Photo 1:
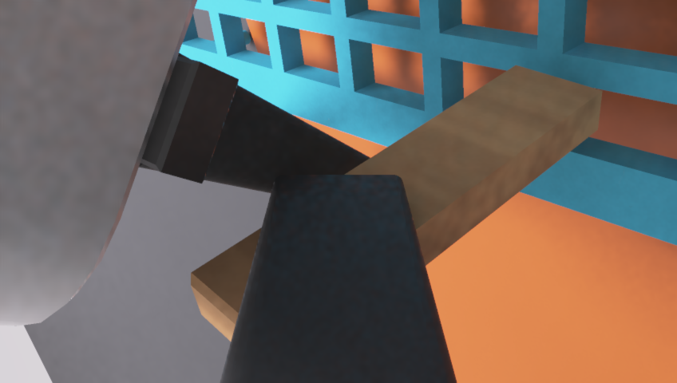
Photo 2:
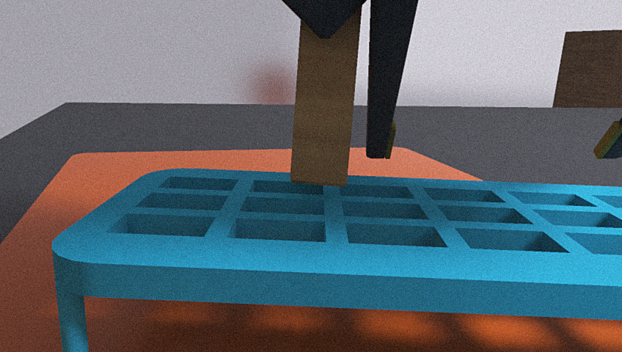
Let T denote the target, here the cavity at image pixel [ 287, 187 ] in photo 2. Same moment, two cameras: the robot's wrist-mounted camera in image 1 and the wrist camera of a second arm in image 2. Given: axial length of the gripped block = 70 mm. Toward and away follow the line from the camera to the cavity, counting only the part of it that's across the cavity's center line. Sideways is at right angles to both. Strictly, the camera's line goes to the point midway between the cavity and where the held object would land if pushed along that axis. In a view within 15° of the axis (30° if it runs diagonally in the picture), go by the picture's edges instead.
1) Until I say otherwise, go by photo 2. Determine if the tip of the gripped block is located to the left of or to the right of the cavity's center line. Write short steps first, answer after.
Tip at (318, 183), cavity at (287, 187)
Gap along the axis ≈ 3.2 mm
Pushed straight in, it lands at (318, 193)
Its miss has a component of 31.1 px right
Scale that way ≈ 3.28 px/mm
Offset = 31.1 / 3.28 = 9.5 mm
Final answer: Right
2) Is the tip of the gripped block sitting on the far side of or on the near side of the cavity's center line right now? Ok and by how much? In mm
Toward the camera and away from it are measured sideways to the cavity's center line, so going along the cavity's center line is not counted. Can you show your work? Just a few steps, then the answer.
Photo 2: tip at (318, 183), cavity at (287, 187)
Photo 1: tip at (558, 94), cavity at (618, 129)
Let g be the gap along the axis, d the offset away from photo 2's camera, and s the offset to the right in photo 2
s ≈ 9.5 mm
In photo 2 it looks 1.4 mm out along the axis: 0.96 g + 0.28 d - 0.01 s = 1.4
In photo 1 it looks -10.8 mm across the axis (down is positive): 0.7 d - 0.72 s = -10.8
Solving: g = 3.2 mm, d = -5.7 mm
Final answer: 5.7 mm to the near side
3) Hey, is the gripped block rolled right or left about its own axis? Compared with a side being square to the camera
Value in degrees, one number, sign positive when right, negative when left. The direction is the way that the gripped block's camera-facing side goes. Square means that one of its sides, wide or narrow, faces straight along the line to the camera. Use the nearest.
-3
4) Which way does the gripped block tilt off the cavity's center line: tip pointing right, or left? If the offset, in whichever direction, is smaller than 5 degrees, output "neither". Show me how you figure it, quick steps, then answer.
Tip at (318, 183)
30 mm back along its center line: (326, 80)
If it were straight, that would be at (323, 80)
The difference has a component of 3.3 px right
At about 3.52 px/mm, that's 3.3 / 3.52 = 0.9 mm
Its rear end leans asin(0.9 / 30) = 2° that way, so its tip points left
Final answer: neither
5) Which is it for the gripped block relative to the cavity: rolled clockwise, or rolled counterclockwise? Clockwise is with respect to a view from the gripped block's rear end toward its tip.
Clockwise
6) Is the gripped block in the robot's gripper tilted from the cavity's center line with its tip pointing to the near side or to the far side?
Near side
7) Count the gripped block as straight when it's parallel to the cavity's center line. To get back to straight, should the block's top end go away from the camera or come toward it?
Toward
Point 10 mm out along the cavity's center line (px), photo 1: (587, 151)
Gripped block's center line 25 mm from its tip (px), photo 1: (465, 160)
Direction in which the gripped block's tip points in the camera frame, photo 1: [0.73, -0.48, 0.48]
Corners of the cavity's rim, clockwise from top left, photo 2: (254, 180), (323, 183), (323, 194), (248, 191)
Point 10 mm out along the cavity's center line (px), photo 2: (288, 155)
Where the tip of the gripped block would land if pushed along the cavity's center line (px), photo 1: (569, 88)
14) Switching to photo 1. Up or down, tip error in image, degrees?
Up 3°
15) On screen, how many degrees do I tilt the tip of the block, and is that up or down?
3°, down
